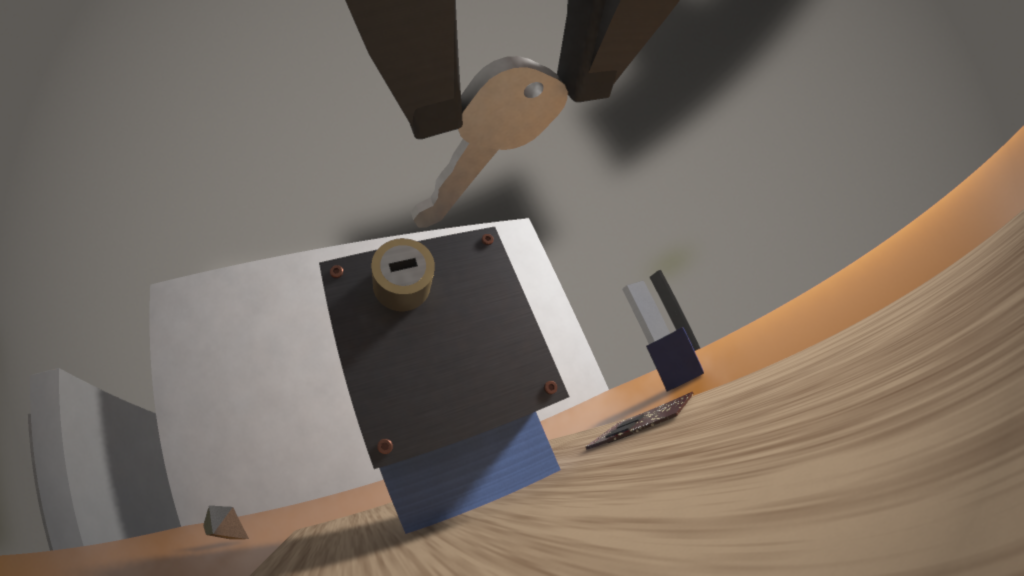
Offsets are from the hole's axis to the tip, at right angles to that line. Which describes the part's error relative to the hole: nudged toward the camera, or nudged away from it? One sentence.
It's nudged away from the camera.

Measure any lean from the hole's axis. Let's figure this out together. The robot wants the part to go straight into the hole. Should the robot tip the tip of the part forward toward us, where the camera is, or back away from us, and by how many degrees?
Back away from us, 5 degrees.

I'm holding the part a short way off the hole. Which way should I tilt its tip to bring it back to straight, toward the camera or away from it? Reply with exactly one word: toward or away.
away

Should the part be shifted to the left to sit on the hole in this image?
Yes

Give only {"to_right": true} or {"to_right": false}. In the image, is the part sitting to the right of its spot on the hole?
{"to_right": true}

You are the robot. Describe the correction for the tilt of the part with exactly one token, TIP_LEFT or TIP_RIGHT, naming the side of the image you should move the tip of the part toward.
TIP_RIGHT

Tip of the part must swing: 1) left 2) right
2
